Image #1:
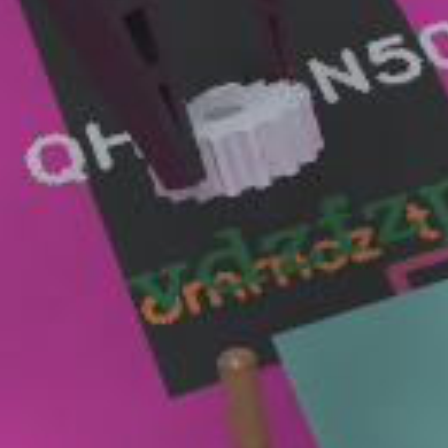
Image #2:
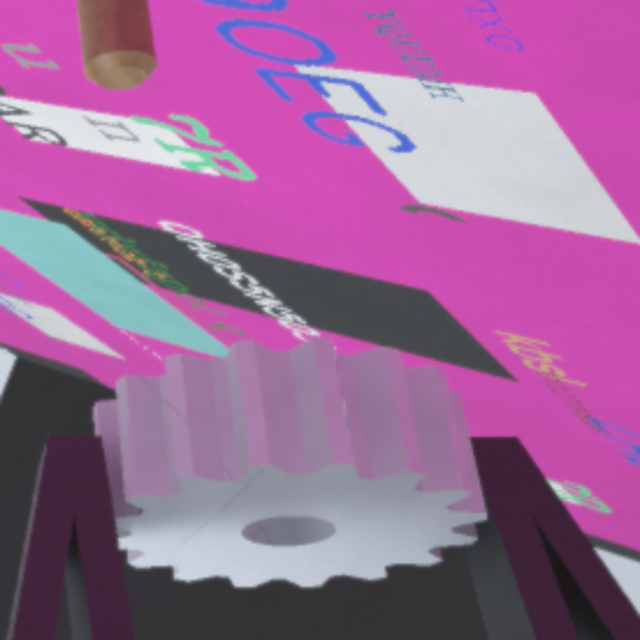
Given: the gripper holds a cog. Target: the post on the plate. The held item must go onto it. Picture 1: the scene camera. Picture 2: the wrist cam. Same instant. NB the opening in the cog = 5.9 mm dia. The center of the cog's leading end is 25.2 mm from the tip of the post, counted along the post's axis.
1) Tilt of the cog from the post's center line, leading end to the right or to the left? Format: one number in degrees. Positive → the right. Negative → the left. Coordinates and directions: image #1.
7

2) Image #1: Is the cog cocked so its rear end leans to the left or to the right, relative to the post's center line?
left

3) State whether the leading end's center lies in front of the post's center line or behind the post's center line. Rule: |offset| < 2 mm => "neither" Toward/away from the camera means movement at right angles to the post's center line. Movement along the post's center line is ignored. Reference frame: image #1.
behind

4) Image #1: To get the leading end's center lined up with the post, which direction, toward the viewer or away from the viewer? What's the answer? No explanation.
toward
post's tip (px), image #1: [235, 353]
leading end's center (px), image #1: [239, 166]
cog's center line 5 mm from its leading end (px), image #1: [229, 132]
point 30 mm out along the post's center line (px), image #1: [198, 152]
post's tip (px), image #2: [121, 78]
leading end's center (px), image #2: [271, 414]
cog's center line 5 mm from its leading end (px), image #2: [281, 486]
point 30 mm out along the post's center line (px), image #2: [171, 480]
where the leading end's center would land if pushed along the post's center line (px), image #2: [218, 87]
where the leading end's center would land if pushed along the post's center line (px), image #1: [268, 331]
